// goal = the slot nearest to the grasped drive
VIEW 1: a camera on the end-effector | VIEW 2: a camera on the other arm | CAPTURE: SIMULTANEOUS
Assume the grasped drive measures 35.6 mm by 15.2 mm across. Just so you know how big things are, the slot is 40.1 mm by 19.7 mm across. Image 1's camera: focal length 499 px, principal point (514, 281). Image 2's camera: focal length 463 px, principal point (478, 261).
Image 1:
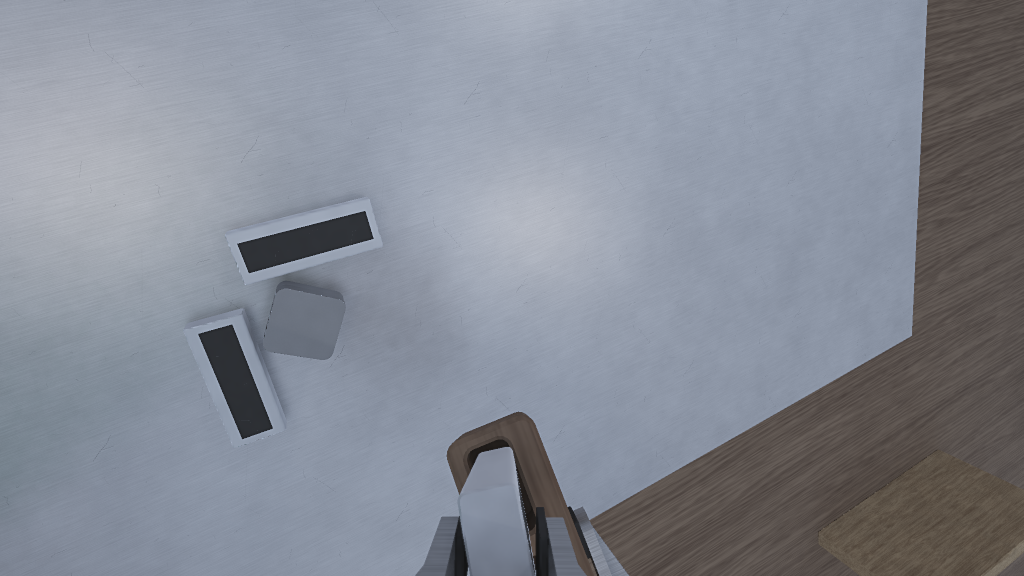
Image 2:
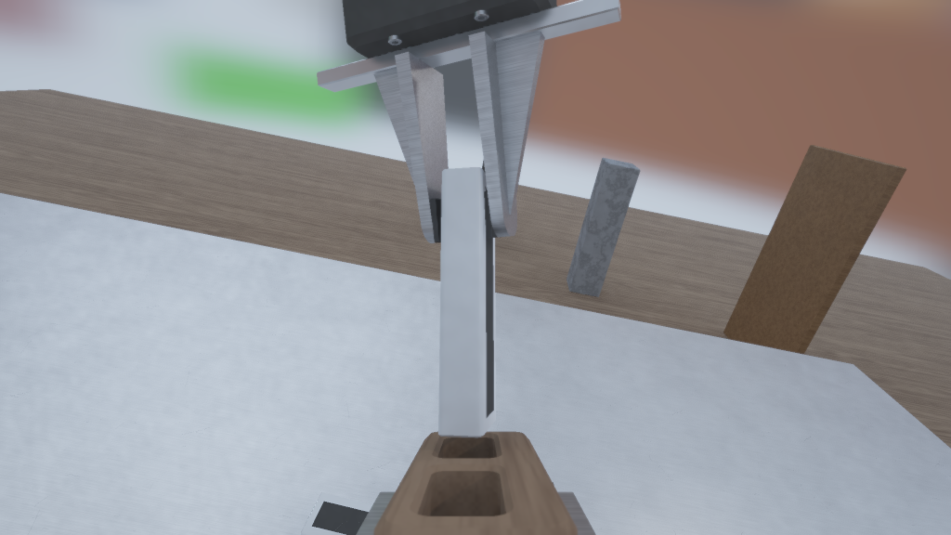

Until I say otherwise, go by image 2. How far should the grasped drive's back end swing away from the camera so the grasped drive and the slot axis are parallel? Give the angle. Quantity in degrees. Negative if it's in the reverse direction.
0
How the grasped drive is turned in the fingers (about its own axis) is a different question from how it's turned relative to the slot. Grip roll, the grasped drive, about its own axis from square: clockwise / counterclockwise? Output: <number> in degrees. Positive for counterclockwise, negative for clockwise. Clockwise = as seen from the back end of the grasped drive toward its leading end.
13
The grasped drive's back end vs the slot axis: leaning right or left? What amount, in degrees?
0°
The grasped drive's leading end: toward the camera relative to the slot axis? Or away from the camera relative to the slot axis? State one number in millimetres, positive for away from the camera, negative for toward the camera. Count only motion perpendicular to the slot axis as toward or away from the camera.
0
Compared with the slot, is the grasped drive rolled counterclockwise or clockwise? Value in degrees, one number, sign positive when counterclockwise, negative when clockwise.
-10
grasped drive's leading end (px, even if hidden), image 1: (502, 492)
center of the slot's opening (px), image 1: (501, 490)
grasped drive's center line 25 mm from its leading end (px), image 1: (502, 505)
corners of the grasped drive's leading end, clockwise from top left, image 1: (478, 454), (510, 447), (527, 532), (494, 540)
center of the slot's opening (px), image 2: (468, 443)
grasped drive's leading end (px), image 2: (469, 427)
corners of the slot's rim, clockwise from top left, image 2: (444, 433), (493, 433), (497, 457), (435, 457)
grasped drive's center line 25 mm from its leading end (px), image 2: (469, 357)
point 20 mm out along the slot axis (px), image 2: (468, 386)
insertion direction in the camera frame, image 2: [0.00, 0.98, -0.17]
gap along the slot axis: 6 mm
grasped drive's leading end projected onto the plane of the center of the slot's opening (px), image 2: (469, 444)
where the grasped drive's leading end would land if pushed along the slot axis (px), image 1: (502, 490)
